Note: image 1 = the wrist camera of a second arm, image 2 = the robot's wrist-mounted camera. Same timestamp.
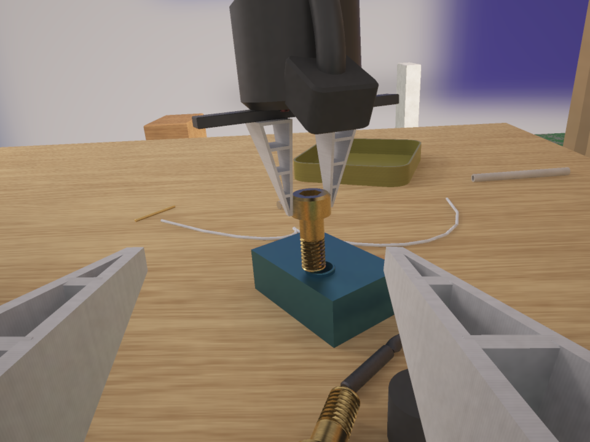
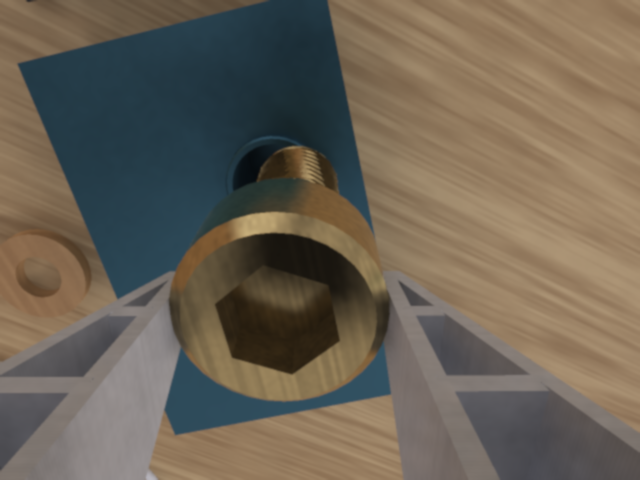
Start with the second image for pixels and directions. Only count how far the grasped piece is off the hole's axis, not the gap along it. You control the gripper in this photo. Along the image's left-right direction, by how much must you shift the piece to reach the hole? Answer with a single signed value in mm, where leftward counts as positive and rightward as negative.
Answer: +4.6 mm
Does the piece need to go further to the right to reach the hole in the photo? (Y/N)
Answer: N
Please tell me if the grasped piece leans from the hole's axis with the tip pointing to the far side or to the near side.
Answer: Near side
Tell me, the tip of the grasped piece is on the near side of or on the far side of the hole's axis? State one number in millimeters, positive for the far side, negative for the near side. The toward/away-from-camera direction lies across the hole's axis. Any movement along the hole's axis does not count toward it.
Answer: -1.9
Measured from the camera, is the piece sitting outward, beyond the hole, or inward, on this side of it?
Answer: Inward
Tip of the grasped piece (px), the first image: (313, 267)
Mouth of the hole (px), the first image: (320, 266)
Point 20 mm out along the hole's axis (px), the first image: (318, 239)
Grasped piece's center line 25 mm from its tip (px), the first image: (312, 231)
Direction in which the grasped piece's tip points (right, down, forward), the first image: [0.06, 0.94, 0.34]
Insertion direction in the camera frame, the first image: [0.06, 0.92, 0.38]
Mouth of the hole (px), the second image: (274, 185)
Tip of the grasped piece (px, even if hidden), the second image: (298, 183)
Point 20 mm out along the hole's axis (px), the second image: (265, 218)
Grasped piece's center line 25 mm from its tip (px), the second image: (291, 232)
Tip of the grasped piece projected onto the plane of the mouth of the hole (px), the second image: (298, 181)
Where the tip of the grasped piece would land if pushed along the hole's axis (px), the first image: (313, 269)
